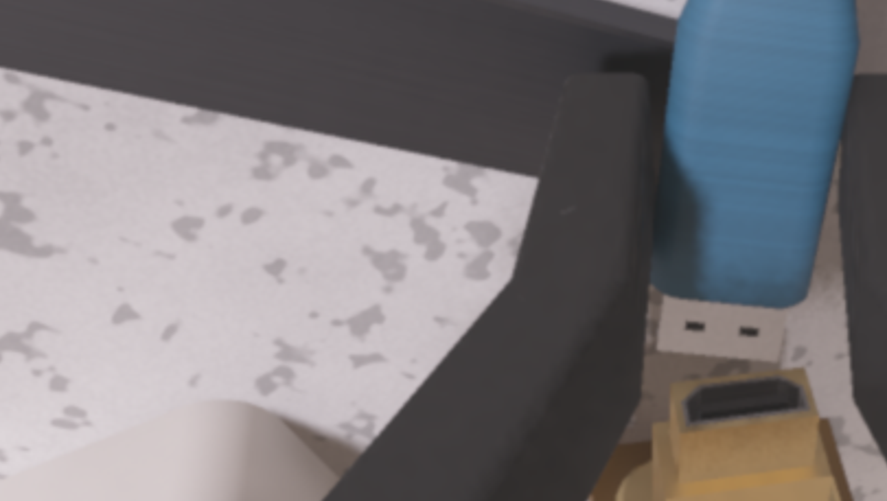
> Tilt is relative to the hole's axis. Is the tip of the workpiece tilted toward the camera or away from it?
toward

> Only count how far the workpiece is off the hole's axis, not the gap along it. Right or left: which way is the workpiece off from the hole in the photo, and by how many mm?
Left, 3.6 mm

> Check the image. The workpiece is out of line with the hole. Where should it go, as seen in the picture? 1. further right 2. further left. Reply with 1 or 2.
1

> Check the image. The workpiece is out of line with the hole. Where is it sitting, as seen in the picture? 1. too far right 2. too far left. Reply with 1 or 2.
2

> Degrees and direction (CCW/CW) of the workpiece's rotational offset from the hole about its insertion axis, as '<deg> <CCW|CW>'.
11.1 CW

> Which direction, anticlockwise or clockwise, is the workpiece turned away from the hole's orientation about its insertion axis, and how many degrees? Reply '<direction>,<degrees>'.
clockwise,11.1

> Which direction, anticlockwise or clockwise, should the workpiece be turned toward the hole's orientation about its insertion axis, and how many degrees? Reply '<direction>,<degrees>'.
anticlockwise,11.1

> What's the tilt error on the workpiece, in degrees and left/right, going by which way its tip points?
5.2° left

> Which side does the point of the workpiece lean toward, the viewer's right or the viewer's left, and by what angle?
The viewer's left, 5.2°

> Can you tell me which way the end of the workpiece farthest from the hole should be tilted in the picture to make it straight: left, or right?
Left

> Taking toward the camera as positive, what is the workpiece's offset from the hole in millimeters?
3.9 mm

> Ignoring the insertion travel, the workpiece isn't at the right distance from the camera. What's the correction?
Move it farther from the camera.

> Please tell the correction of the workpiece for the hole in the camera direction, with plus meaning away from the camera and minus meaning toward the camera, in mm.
+3.9 mm
